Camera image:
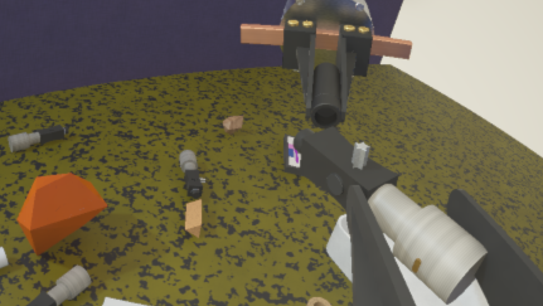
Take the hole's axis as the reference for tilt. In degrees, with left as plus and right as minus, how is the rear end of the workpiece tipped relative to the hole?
-41°
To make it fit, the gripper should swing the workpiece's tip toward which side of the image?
Right
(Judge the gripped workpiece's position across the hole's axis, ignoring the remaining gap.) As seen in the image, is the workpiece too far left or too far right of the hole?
Too far left
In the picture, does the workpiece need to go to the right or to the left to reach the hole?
It needs to go to the right.
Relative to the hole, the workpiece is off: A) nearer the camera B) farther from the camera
A
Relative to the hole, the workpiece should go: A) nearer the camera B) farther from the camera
B
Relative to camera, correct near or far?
Far
